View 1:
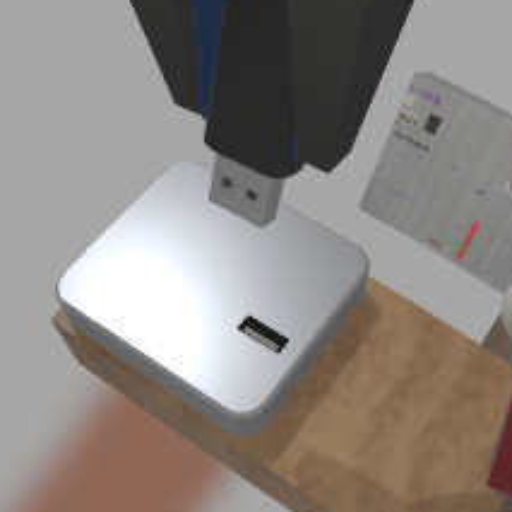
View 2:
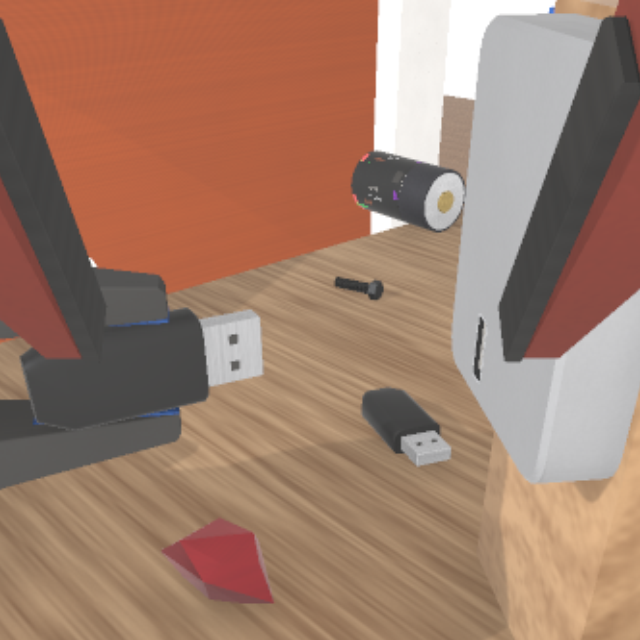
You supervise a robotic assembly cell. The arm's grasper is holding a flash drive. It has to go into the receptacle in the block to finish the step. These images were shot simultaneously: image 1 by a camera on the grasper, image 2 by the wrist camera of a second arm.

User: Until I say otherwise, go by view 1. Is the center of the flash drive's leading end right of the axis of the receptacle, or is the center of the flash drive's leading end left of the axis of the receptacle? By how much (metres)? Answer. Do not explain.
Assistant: left, 0.0033 m
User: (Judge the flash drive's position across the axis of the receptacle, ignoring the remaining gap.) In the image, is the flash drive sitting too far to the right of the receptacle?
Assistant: No
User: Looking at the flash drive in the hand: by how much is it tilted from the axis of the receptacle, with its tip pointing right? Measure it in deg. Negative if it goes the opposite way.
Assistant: -11.8
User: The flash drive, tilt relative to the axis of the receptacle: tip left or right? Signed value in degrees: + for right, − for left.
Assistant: -11.8
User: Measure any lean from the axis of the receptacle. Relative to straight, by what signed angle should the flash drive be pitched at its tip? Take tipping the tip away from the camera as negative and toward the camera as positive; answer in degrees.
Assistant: -14.6°
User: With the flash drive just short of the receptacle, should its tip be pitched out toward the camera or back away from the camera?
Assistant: Back away from the camera
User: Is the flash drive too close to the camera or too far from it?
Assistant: Too far
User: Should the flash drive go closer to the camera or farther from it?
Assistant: Closer
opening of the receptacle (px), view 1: (263, 334)
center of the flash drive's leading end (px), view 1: (241, 210)
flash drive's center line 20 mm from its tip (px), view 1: (261, 113)
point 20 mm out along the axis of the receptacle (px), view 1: (262, 289)
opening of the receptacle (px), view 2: (479, 349)
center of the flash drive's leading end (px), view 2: (257, 342)
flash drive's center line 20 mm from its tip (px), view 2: (157, 363)
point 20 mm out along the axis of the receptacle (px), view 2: (380, 354)
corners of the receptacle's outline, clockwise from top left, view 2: (479, 314), (486, 324), (479, 382), (472, 372)
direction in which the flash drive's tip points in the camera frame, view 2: [0.91, -0.26, 0.32]
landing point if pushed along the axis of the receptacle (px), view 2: (481, 329)
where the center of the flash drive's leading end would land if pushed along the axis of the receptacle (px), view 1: (249, 326)
